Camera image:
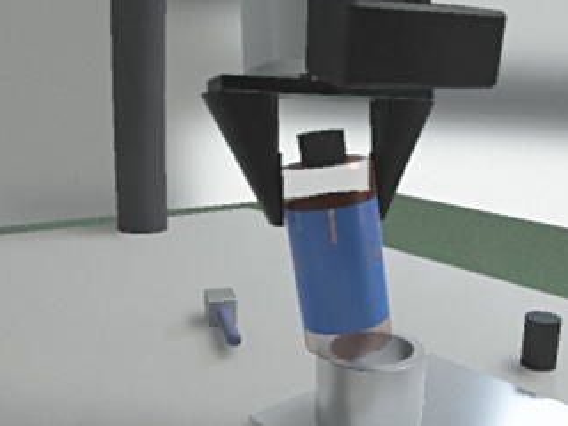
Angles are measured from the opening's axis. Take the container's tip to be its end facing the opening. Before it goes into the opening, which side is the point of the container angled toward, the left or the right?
It's angled toward the right.

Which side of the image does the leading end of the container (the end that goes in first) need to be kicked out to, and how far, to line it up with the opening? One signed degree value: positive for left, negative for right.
9.4°

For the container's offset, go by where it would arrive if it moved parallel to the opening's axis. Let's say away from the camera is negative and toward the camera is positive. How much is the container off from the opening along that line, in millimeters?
+16.9 mm

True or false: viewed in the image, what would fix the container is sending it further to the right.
True

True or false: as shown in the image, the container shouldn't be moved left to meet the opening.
True
